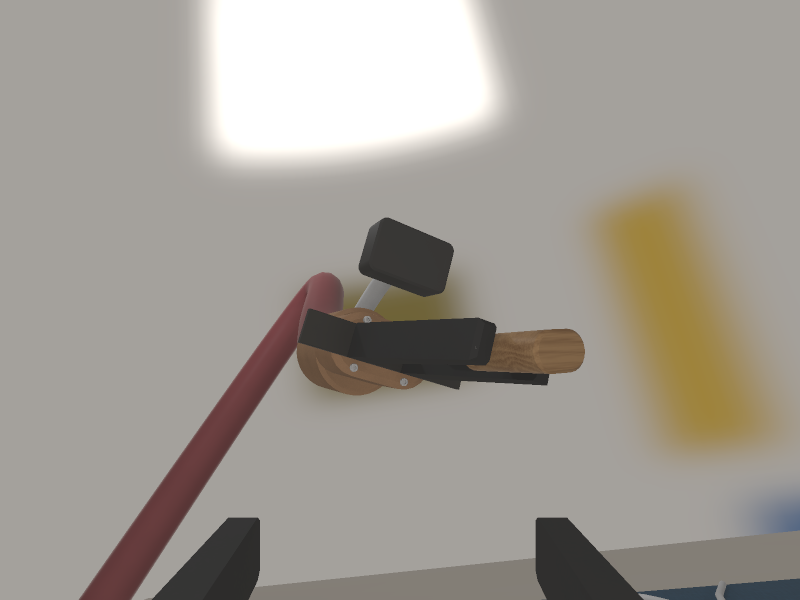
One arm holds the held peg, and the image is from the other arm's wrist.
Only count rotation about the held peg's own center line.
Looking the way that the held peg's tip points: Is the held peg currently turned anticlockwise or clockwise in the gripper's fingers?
Clockwise
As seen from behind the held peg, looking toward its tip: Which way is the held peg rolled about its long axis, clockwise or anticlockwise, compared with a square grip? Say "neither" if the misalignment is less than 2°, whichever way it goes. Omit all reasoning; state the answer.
Clockwise
